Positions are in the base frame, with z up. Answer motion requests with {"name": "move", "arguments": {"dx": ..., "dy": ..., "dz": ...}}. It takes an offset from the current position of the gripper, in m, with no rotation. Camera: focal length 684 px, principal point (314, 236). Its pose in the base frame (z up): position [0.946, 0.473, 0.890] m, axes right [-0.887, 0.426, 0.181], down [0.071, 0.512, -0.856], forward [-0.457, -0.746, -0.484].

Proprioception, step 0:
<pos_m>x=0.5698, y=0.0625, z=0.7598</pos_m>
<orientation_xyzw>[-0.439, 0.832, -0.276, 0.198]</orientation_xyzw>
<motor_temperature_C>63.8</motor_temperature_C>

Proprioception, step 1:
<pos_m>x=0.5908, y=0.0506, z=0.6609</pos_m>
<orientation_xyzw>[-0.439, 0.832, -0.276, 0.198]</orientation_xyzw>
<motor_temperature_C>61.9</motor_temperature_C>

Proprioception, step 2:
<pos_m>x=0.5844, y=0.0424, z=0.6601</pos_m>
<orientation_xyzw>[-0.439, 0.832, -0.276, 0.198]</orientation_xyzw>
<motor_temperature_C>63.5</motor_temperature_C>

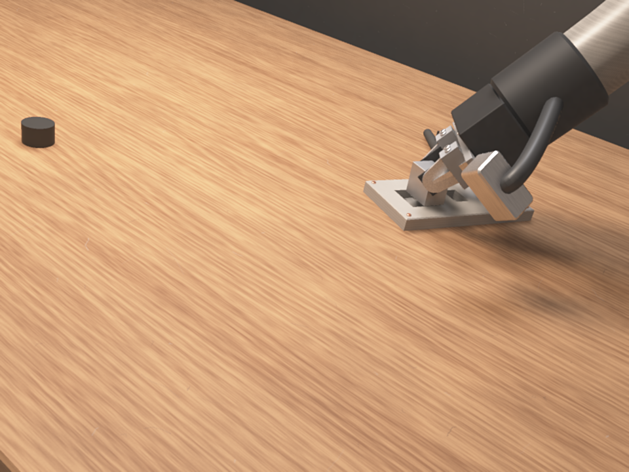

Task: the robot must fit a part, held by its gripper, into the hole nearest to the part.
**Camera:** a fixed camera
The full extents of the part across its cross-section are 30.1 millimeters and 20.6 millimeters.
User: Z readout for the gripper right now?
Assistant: 0.6601 m
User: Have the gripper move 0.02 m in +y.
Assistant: {"name": "move", "arguments": {"dx": 0.0000, "dy": 0.0200, "dz": 0.0000}}
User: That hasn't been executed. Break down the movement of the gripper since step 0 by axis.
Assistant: x=0.0146, y=-0.0201, z=-0.0997
